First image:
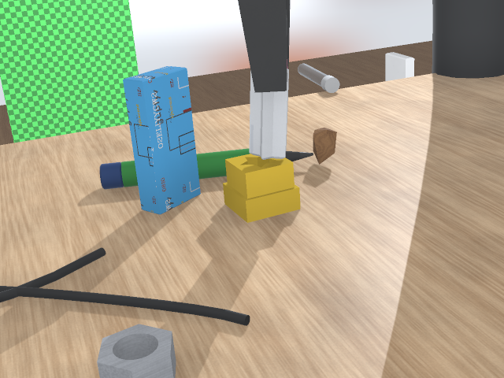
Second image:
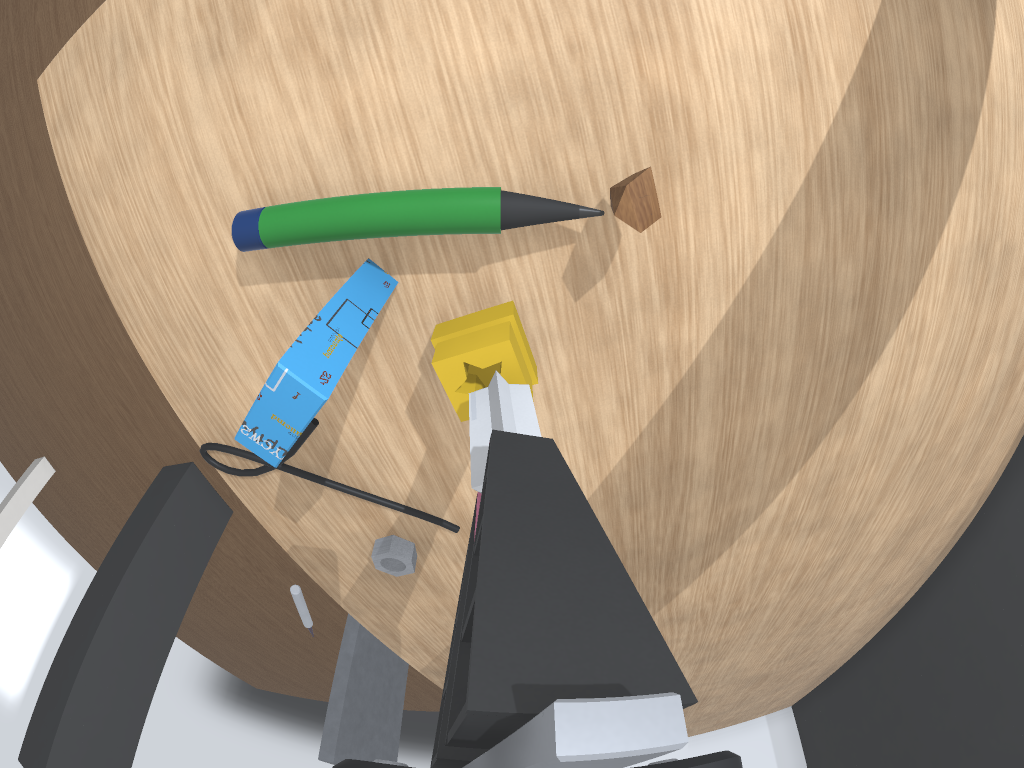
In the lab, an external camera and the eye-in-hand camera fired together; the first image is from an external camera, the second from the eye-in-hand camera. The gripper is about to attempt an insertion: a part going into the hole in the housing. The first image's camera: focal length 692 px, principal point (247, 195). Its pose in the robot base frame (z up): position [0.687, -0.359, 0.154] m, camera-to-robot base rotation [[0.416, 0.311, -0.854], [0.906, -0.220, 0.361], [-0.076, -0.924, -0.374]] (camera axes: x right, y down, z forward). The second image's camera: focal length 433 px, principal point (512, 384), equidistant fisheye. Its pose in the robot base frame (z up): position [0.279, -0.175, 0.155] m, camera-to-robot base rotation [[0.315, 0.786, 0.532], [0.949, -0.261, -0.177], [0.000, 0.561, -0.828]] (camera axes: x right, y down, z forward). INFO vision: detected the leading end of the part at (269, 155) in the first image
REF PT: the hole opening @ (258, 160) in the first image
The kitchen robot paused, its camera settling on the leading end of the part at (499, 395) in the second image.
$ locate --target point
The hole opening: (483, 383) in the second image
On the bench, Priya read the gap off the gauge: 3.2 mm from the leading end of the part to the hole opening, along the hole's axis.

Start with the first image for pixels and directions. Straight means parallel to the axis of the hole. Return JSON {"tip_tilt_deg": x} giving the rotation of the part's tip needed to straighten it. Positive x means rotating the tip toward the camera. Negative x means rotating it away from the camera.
{"tip_tilt_deg": -2}

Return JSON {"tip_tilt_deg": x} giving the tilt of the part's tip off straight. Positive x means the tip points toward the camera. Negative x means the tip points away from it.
{"tip_tilt_deg": 2}

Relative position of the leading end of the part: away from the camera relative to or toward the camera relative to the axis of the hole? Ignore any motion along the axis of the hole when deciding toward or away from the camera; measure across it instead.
Toward

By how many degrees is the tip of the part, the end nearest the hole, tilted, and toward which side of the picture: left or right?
5° to the left

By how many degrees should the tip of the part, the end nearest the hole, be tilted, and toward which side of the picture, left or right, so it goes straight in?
5° to the right

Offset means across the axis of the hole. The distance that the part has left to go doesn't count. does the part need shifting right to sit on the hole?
no
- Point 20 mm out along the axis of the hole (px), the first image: (256, 125)
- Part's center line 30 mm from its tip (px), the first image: (270, 101)
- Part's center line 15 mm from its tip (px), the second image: (503, 421)
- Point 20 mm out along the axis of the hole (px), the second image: (480, 419)
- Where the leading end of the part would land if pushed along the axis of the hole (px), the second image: (500, 390)
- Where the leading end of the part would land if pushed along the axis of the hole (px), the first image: (269, 161)

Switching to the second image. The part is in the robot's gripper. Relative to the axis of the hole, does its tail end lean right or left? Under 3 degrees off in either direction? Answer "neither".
Right

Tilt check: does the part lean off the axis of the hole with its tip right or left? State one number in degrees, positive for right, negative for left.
-5
